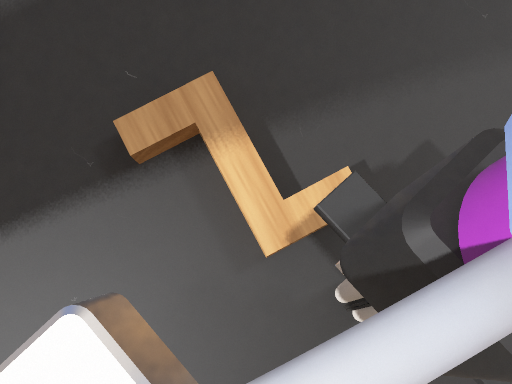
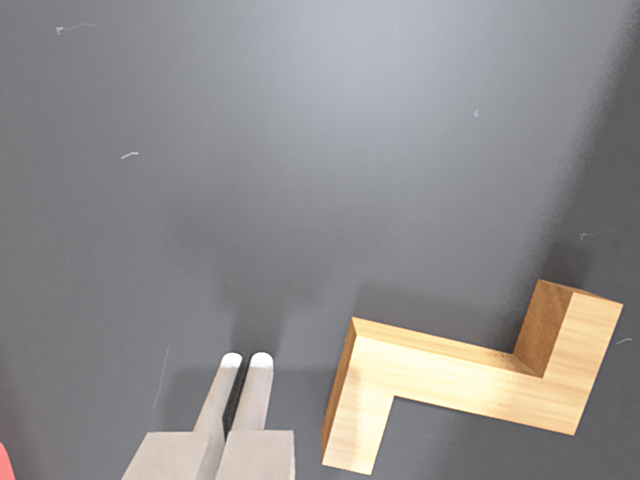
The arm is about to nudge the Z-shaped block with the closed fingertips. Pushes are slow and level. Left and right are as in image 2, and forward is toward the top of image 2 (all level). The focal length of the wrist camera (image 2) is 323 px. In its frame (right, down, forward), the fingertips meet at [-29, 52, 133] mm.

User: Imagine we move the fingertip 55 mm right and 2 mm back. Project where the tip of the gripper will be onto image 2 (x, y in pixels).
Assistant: [381, 368]

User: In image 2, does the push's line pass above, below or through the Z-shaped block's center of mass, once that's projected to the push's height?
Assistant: Through it

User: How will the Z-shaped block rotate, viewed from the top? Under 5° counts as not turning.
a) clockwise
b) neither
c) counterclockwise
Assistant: b

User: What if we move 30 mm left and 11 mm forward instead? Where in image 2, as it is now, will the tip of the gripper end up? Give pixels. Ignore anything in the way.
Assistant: [175, 340]
